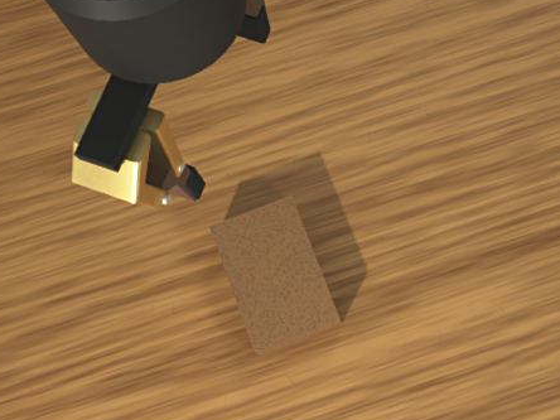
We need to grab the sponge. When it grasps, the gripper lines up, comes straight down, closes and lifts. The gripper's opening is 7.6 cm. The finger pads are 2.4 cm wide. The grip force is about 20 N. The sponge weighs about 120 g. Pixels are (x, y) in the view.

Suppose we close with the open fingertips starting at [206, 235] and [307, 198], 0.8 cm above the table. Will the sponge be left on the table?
No
